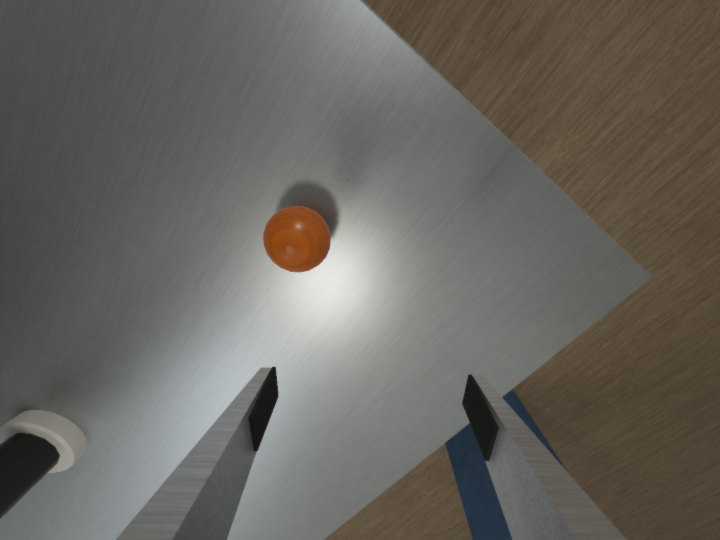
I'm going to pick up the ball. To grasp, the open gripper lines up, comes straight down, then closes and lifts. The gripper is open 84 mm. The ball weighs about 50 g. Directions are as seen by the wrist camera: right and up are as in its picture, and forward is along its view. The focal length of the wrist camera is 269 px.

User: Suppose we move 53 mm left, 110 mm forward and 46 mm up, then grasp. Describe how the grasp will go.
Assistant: A finger catches its edge, and pushes it aside.
